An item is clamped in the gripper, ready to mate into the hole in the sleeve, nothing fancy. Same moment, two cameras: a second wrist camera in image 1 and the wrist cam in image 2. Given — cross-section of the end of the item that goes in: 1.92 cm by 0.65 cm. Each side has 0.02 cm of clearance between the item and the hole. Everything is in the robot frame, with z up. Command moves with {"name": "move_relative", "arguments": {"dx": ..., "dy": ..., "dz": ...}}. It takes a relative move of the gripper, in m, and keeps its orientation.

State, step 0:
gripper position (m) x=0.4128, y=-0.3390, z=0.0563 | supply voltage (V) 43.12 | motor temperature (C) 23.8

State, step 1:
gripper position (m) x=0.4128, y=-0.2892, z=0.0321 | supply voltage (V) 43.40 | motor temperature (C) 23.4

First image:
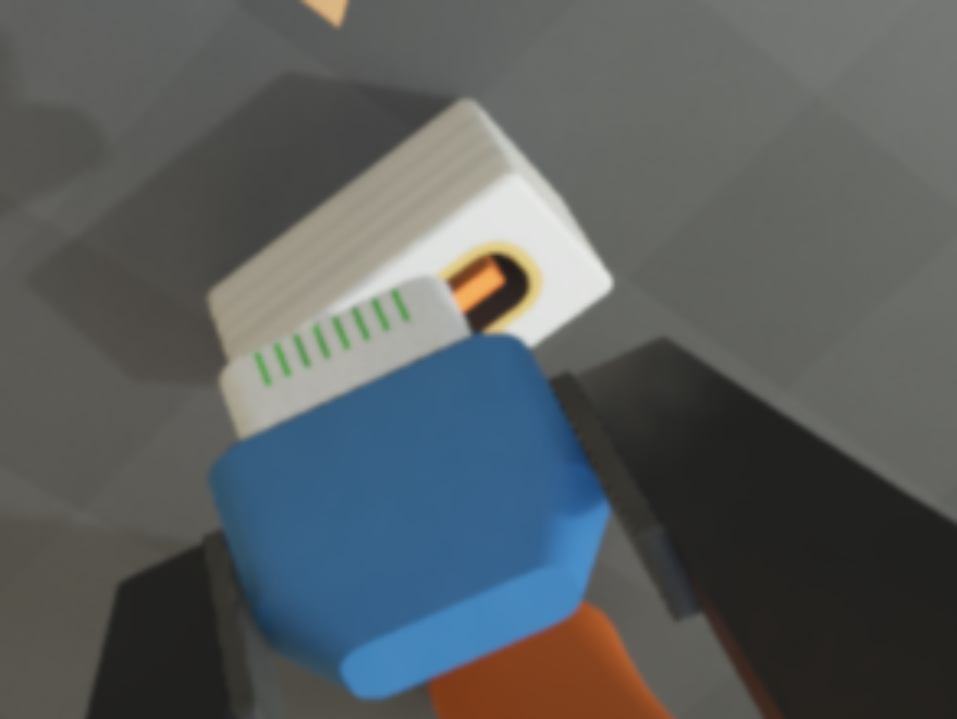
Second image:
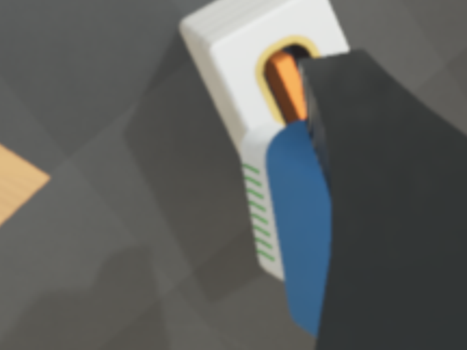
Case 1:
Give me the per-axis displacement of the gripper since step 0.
x=0.0000, y=0.0498, z=-0.0242
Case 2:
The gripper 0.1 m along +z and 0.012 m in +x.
{"name": "move_relative", "arguments": {"dx": 0.0120, "dy": 0.0000, "dz": 0.1000}}
